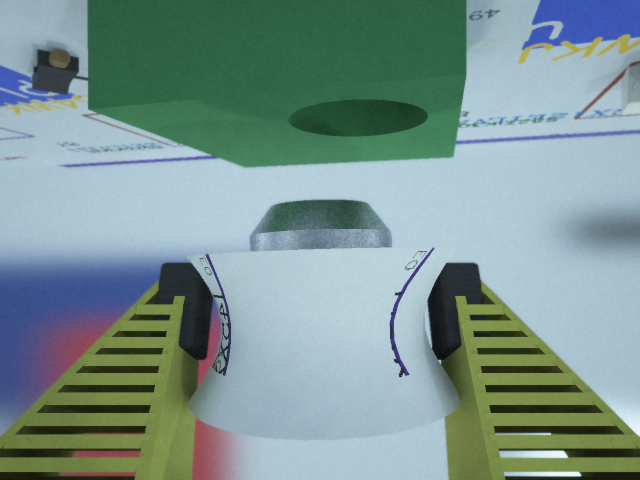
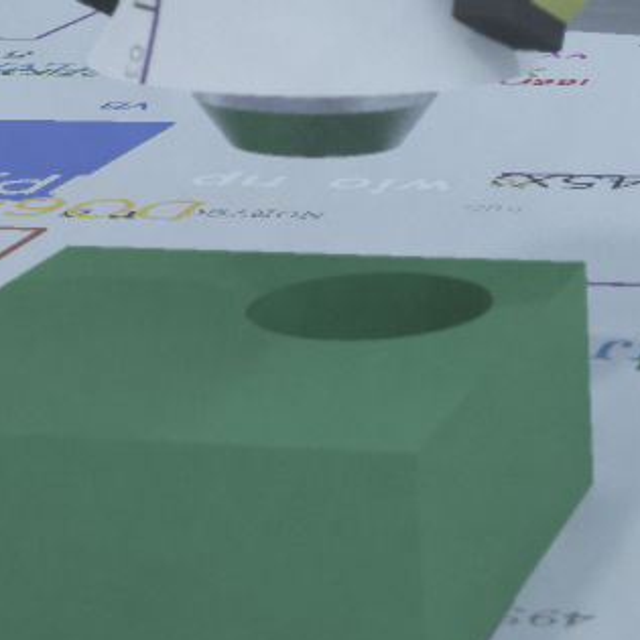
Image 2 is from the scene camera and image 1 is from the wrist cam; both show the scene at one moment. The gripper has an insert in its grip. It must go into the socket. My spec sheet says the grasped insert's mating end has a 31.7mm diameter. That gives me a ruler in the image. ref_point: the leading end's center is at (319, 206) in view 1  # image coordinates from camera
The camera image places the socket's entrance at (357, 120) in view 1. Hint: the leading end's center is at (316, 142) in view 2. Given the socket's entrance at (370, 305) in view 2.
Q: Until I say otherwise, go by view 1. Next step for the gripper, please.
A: Tilt the insert's rear end 3° away from the camera, pivoting on its leading end. Move the insert 8.7 mm right and 3.4 mm away from the camera. Then guide it straight in.
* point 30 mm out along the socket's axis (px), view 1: (357, 249)
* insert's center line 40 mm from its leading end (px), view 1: (324, 386)
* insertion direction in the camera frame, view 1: [0.00, -1.00, 0.00]
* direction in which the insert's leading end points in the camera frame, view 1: [-0.03, -1.00, 0.06]
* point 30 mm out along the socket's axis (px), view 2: (355, 75)
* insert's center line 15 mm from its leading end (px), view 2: (314, 25)
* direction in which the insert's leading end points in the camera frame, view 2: [-0.02, 0.95, 0.30]
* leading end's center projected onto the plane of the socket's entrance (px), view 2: (326, 292)
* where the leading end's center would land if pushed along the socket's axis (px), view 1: (319, 117)
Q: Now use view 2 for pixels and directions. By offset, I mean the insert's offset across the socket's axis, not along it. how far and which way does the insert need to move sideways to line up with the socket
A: 5.6 mm right
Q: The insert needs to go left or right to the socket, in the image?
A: Right
